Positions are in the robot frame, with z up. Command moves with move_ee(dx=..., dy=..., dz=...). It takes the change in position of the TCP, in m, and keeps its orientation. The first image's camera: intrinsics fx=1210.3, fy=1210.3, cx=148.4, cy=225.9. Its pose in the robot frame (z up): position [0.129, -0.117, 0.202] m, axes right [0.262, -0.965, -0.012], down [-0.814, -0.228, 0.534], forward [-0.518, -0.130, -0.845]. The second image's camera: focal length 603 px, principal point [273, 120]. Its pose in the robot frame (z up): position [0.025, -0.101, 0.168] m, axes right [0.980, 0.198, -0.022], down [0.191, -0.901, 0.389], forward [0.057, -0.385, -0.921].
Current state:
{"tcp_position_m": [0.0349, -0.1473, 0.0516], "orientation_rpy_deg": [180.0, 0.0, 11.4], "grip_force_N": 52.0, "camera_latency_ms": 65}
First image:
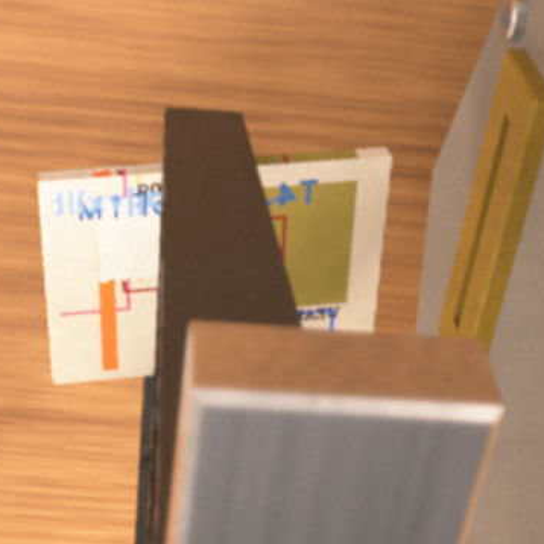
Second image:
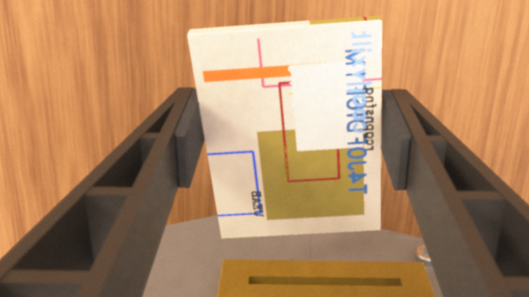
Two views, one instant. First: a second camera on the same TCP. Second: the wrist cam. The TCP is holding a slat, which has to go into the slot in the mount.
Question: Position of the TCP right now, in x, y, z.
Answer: [0.0349, -0.1473, 0.0516]
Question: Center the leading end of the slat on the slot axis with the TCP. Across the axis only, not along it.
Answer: move_ee(dx=0.0058, dy=0.0012, dz=-0.0002)
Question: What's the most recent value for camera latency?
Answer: 65 ms
